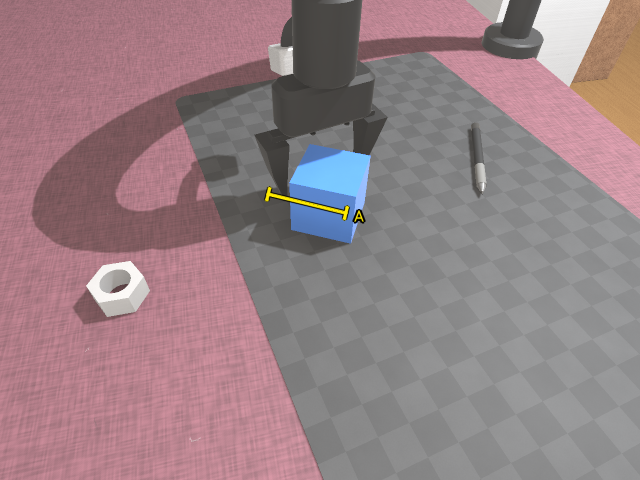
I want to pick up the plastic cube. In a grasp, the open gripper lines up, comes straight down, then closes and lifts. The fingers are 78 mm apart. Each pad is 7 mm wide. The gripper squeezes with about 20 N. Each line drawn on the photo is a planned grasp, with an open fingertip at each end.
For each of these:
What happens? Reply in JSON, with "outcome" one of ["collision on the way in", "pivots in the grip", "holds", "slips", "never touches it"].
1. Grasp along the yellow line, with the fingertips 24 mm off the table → {"outcome": "collision on the way in"}
